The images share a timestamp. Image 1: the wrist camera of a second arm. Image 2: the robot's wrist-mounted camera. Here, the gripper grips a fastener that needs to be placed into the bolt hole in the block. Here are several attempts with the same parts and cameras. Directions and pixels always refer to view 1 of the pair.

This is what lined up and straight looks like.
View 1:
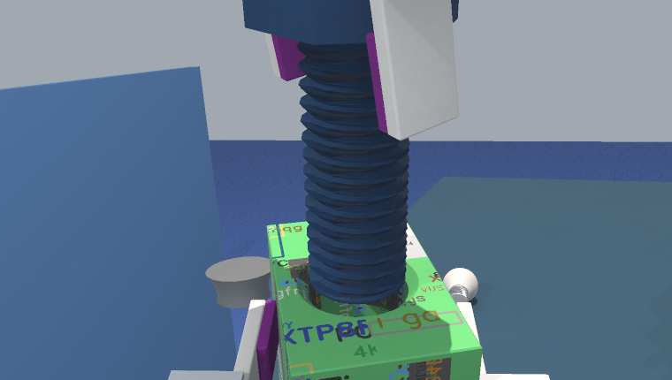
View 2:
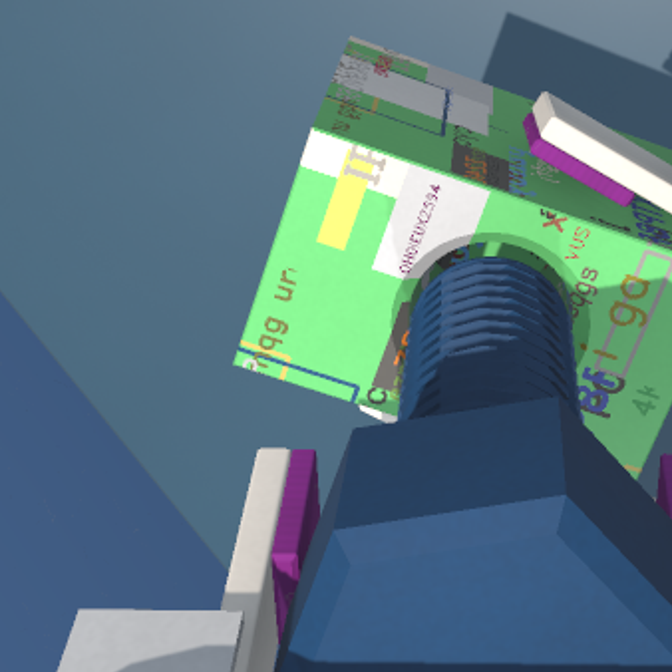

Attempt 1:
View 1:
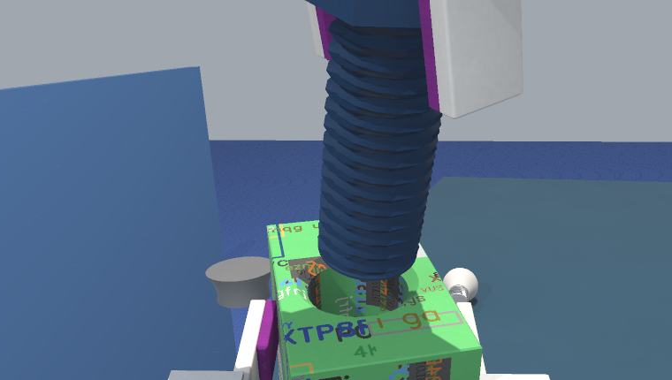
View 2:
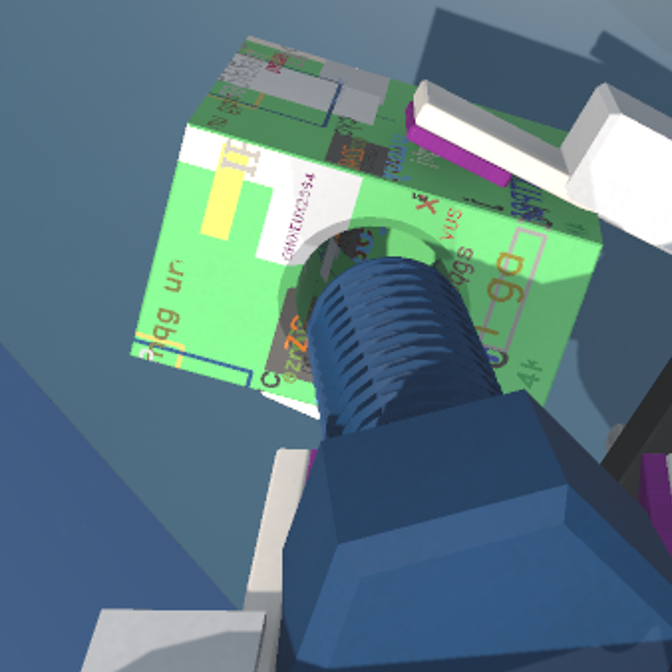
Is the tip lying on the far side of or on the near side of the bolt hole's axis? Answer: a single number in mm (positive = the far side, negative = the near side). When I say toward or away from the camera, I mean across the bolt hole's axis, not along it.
-1.6

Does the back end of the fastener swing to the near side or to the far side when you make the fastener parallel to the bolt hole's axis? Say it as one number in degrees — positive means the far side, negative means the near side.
10

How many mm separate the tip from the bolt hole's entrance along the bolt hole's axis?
8.2 mm

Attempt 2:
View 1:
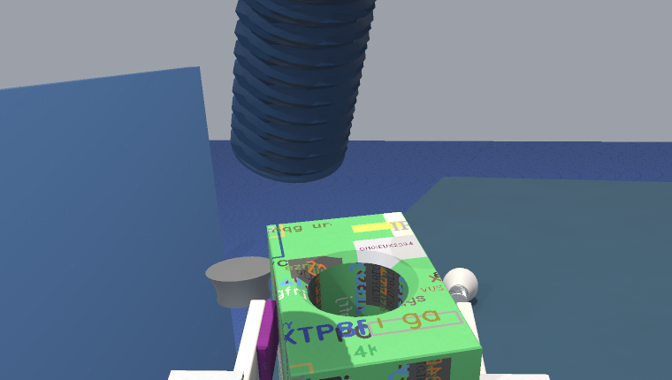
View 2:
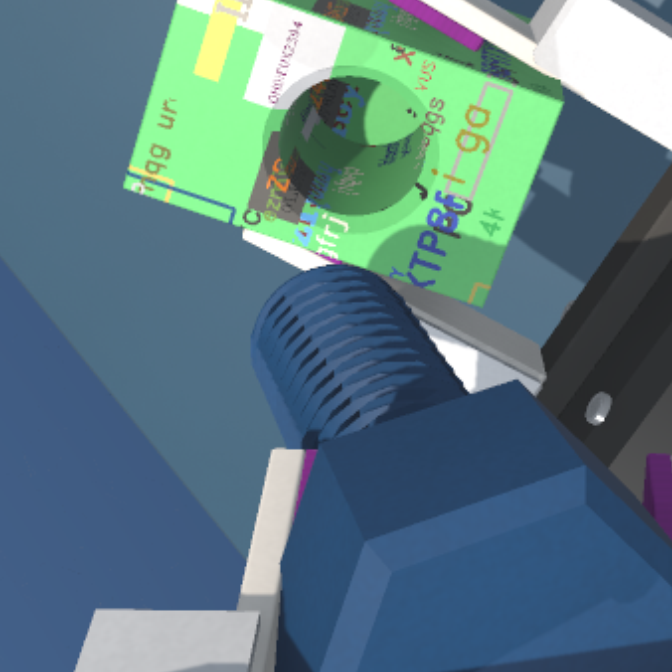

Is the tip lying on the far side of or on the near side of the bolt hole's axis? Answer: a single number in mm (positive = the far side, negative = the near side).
-6.4

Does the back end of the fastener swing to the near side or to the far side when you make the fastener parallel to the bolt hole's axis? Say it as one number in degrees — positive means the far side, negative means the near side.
17

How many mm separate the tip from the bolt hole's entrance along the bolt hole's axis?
31.2 mm
